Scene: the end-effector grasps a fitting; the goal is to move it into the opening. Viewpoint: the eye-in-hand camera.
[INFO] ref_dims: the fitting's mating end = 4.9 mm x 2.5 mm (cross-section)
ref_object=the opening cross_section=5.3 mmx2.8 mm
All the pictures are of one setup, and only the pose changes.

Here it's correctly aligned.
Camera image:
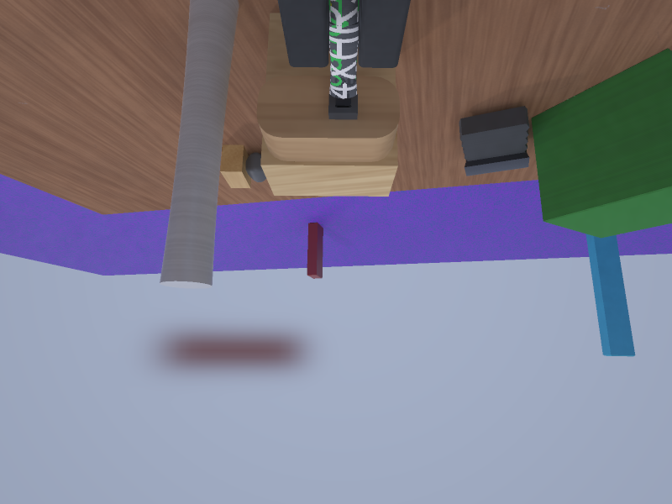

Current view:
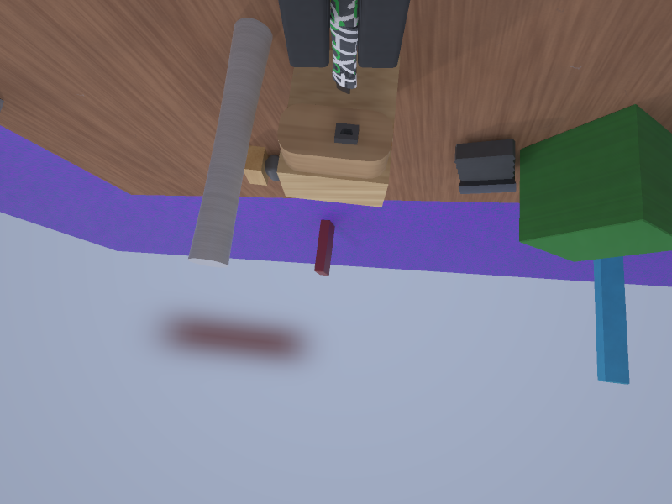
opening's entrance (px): [346, 131]
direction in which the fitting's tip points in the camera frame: [0.01, 0.10, 0.99]

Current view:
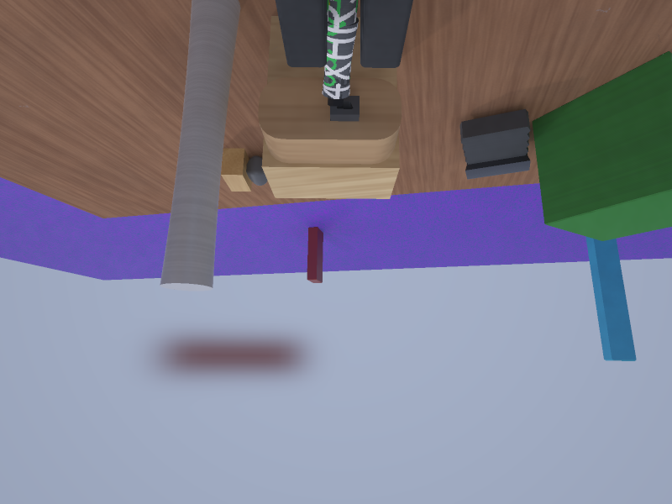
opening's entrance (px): [344, 105]
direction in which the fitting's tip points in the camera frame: [-0.06, 0.24, 0.97]

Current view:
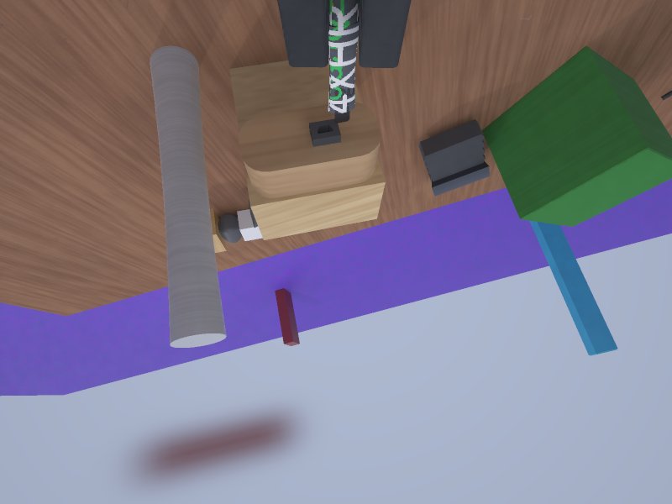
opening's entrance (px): [324, 128]
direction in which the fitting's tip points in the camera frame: [-0.02, 0.41, 0.91]
